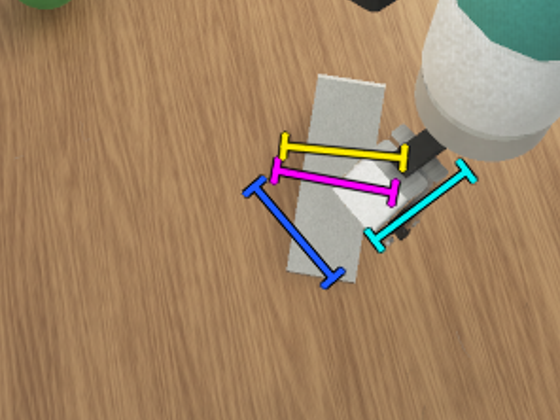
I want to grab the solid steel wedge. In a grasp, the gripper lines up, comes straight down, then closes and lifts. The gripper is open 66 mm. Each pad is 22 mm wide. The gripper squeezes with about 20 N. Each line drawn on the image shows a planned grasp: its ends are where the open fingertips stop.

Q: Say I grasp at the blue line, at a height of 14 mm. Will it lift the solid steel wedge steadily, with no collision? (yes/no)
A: no
